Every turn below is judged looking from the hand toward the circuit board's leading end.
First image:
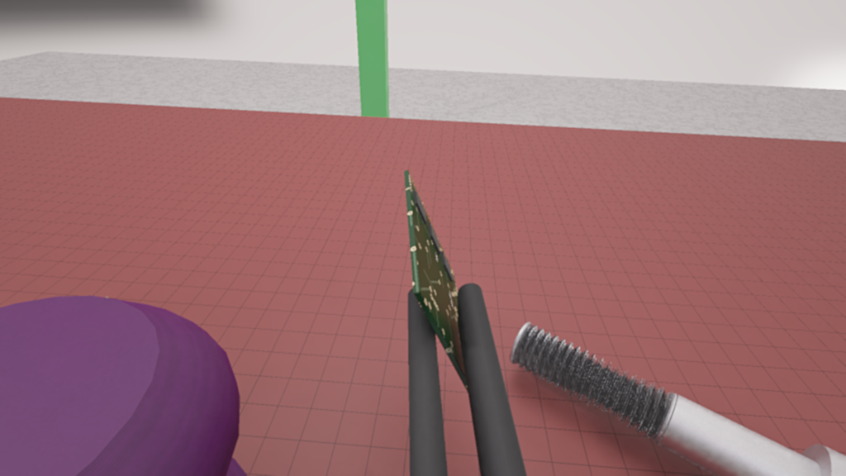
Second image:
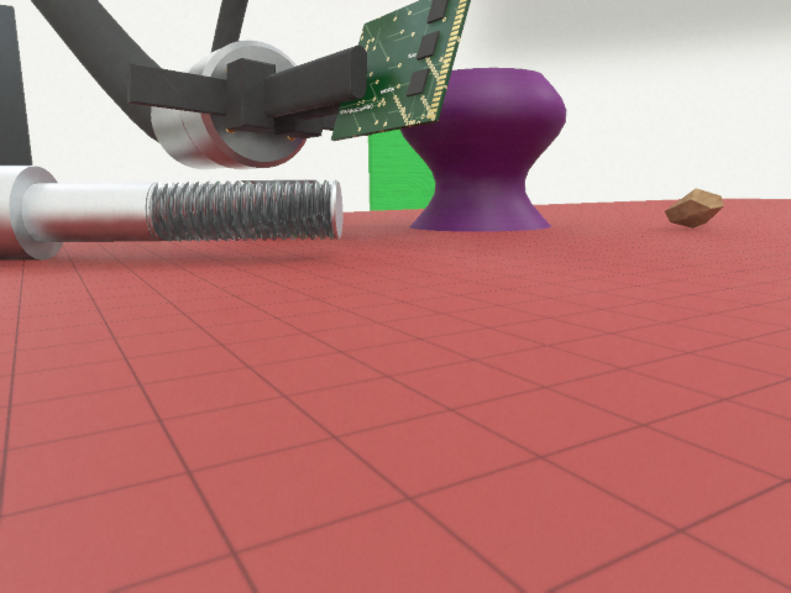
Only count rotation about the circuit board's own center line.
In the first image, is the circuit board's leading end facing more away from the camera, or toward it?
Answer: Away

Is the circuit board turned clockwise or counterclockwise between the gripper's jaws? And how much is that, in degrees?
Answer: 18° counterclockwise
